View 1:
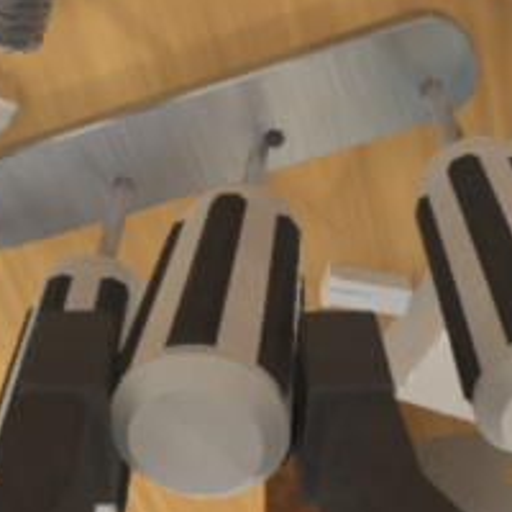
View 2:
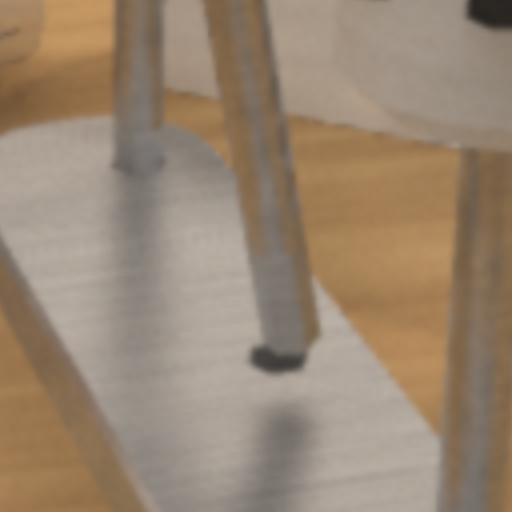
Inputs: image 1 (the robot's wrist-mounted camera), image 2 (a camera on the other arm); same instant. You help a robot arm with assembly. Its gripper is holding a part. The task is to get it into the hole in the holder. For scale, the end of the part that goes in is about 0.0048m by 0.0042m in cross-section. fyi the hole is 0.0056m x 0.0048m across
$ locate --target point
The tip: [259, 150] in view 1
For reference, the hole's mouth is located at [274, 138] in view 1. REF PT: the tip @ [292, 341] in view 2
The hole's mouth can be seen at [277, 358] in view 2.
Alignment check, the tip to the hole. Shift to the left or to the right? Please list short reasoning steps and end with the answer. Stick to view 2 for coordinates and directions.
Tip at [292, 341], hole at [277, 358]
Gap along the axis ≈ 3.7 mm
Pushed straight in, it lands at [291, 379]
Its miss has a component of 14.9 px to the right
Scale that way ≈ 12.07 px/mm
Offset = 14.9 / 12.07 = 1.2 mm
So: left
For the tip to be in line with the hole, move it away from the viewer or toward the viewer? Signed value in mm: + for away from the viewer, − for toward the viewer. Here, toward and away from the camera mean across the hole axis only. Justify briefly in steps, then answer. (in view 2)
View 2: tip at [292, 341], hole at [277, 358]
View 1: tip at [259, 150], hole at [274, 138]
Let g be the gap along the axis, d the offset away from view 2's camera, and s the offset to the right in view 2
s ≈ 1.2 mm
In view 2 it looks 1.4 mm out along the axis: 0.86 g + 0.51 d = 1.4
In view 1 it looks -3.5 mm across the axis (right is positive): 1.0 d - 0.08 s = -3.5
Solving: g = 3.6 mm, d = -3.4 mm
So: 3.4
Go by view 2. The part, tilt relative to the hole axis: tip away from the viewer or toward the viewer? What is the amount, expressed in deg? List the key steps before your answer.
If it were straight, the part would be seen about 60° from end-on
It's seen about 55° from end-on
Its back end leans 60 - 55 = 5° toward the viewer, so its tip points away from the viewer
So: away, 5 degrees
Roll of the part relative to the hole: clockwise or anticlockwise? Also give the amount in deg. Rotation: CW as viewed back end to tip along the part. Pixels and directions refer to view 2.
Hard to tell from this view: somewhere between 46 degrees clockwise and 16 degrees clockwise. I'd look again from closer, or from another side.
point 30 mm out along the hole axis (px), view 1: [276, 207]
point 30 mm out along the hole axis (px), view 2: [287, 32]
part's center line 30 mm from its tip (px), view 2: [238, 23]
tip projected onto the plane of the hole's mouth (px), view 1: [259, 143]
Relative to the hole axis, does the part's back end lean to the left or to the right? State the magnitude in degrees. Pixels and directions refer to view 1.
left, 4 degrees
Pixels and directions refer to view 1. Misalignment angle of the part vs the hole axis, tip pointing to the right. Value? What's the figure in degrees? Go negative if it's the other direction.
4
